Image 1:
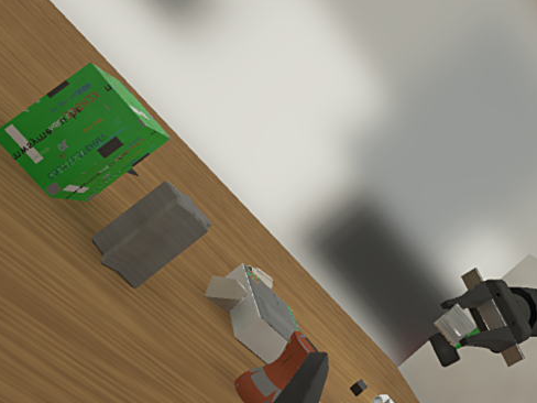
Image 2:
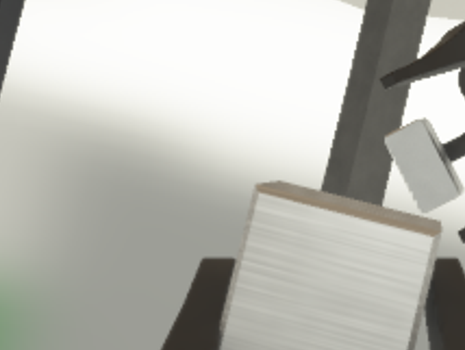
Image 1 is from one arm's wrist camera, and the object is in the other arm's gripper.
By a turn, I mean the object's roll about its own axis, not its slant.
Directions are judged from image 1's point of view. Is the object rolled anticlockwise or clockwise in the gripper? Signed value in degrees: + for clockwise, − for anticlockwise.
-14
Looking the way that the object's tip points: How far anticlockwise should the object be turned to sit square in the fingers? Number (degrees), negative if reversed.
14
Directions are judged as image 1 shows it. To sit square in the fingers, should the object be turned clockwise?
yes
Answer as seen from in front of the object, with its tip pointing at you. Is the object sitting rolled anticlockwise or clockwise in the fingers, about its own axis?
anticlockwise
